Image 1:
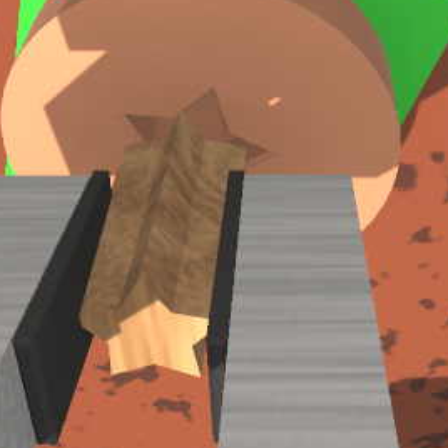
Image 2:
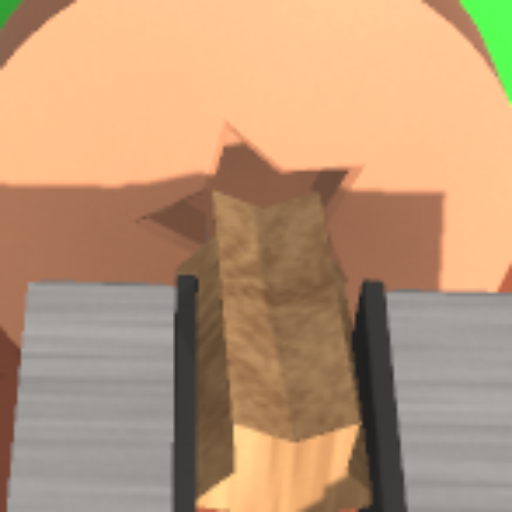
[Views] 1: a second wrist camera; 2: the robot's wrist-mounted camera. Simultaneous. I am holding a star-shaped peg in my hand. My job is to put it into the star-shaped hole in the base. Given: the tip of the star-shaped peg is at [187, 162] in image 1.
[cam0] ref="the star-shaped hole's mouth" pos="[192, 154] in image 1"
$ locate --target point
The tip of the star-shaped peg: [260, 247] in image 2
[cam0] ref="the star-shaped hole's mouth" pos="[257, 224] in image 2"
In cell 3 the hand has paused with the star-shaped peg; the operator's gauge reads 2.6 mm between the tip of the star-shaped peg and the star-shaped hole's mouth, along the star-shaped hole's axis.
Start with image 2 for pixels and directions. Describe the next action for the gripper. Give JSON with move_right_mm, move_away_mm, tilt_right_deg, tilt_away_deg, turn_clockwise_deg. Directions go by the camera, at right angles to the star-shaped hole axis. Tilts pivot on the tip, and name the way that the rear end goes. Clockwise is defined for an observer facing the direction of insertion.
{"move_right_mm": -0.1, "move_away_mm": -0.9, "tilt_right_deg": -1, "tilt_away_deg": -5, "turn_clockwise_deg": 18}
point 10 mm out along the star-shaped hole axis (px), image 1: [184, 205]
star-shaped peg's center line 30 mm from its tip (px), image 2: [289, 479]
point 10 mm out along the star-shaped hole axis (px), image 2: [263, 284]
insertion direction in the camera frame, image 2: [-0.01, -0.56, 0.83]
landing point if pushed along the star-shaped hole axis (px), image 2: [259, 232]
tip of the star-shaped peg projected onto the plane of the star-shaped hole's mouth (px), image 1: [189, 149]
